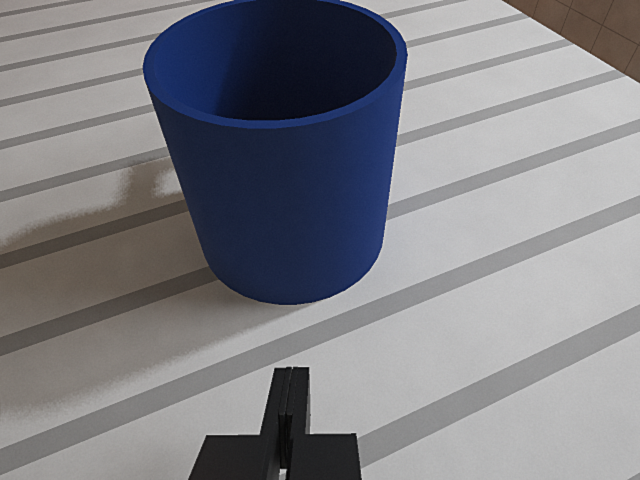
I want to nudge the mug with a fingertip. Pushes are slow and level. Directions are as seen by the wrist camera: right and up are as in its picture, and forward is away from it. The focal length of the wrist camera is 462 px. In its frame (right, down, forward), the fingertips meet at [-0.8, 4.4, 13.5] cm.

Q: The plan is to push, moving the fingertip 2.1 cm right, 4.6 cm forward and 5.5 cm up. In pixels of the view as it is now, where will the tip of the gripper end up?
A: [354, 211]

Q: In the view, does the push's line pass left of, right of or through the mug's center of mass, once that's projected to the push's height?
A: Right of it

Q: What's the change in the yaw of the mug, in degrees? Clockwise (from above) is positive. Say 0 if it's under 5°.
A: -15

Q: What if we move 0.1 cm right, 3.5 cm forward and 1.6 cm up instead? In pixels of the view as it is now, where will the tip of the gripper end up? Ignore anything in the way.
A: [300, 315]

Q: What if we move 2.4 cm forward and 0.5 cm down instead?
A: [297, 382]

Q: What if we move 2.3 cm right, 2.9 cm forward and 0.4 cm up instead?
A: [362, 351]
